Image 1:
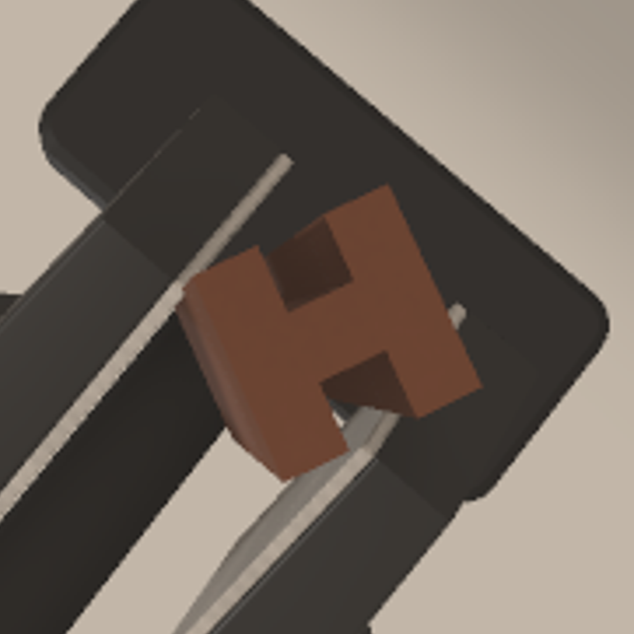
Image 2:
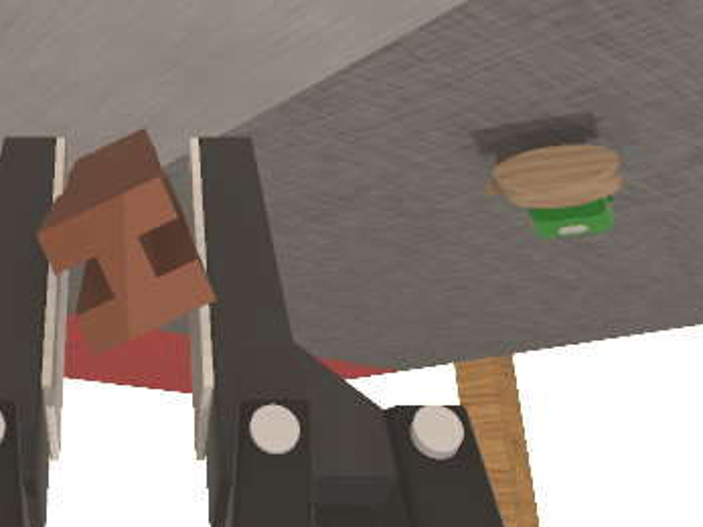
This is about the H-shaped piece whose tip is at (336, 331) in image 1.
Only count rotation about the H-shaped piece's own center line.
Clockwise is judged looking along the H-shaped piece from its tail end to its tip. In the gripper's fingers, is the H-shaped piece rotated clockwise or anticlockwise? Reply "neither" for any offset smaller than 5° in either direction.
Anticlockwise
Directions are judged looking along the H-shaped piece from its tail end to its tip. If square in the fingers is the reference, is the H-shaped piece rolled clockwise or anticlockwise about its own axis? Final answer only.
Anticlockwise
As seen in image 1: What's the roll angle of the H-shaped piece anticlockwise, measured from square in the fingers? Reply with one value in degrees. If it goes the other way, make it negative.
-25
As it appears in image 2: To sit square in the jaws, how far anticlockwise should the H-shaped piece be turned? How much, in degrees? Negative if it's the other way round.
-25
